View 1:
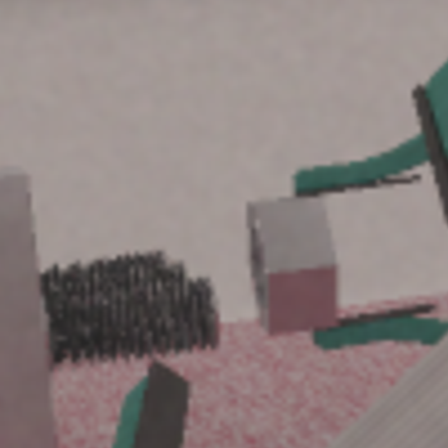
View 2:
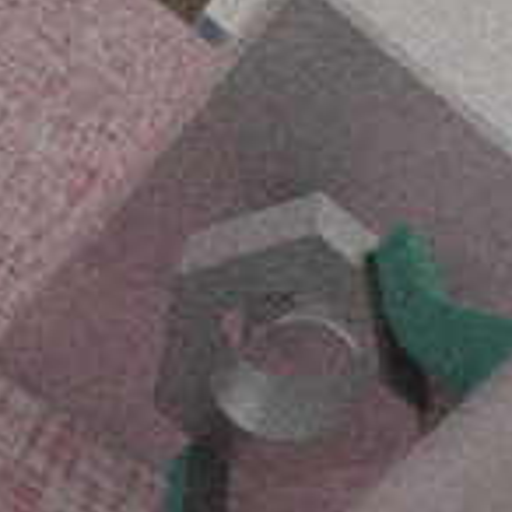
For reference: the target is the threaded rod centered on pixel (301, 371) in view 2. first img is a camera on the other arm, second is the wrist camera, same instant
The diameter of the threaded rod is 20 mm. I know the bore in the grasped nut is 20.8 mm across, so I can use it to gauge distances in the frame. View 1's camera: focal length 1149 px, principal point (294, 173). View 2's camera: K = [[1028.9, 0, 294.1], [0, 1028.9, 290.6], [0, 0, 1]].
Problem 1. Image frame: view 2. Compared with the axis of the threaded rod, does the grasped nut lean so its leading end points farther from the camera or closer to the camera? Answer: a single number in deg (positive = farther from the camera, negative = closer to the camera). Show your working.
Leading end at (296, 314)
10 mm back along its center line: (291, 344)
If it were straight, that would be at (296, 348)
The difference has a component of 4.2 px closer to the camera
At about 6.65 px/mm, that's 4.2 / 6.65 = 0.6 mm
Its back end leans asin(0.6 / 10) = 3° that way, so its leading end points farther from the camera
=> 3
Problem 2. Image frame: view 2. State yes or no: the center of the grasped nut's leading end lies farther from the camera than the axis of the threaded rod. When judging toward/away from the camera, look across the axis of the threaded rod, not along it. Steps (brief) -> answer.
View 2: leading end at (296, 314), threaded rod at (301, 371)
View 1: leading end at (257, 266), threaded rod at (212, 312)
Let g be the gap along the axis, d the offset away from view 2's camera, and s the offset to the right in view 2
s ≈ -0.5 mm
In view 2 it looks -8.1 mm out along the axis: 0.51 g + 0.86 d = -8.1
In view 1 it looks 12.4 mm out along the axis: 0.99 g - 0.12 d - 0.1 s = 12.4
Solving: g = 10.6 mm, d = -15.7 mm
=> No
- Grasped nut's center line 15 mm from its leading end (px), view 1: (315, 259)
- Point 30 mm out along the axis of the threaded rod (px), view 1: (324, 296)
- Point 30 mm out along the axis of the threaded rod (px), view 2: (304, 489)
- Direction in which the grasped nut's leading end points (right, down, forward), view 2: [0.06, -0.38, 0.92]
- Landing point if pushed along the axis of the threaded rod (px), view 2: (295, 281)
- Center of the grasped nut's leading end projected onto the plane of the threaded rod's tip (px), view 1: (215, 272)
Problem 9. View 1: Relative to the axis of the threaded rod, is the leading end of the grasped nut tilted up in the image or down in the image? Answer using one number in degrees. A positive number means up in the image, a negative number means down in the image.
1
